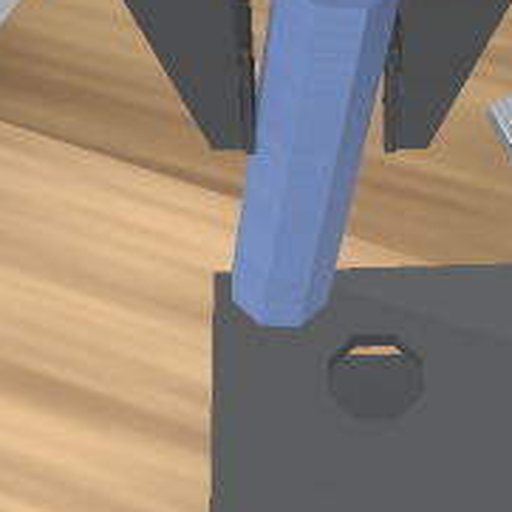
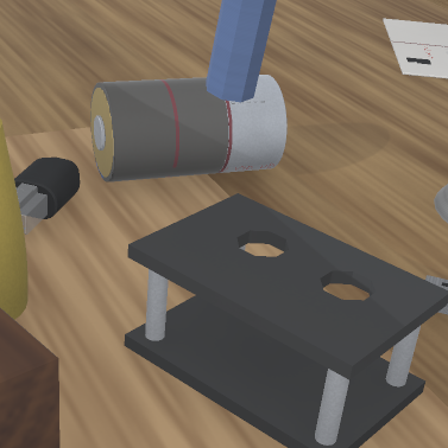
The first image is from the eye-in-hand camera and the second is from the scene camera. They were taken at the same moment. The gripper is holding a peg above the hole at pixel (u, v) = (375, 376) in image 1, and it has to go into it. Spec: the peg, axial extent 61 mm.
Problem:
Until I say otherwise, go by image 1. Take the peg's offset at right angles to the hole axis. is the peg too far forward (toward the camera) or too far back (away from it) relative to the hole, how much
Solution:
too far forward, 5.3 mm

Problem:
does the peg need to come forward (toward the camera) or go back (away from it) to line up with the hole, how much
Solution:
back, 5.3 mm

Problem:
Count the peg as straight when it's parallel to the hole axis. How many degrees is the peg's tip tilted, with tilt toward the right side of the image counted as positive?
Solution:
-7.8°

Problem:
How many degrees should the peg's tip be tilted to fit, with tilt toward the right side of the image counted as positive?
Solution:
7.8°

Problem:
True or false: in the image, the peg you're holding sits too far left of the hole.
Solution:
True

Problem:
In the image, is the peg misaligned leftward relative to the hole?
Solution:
Yes
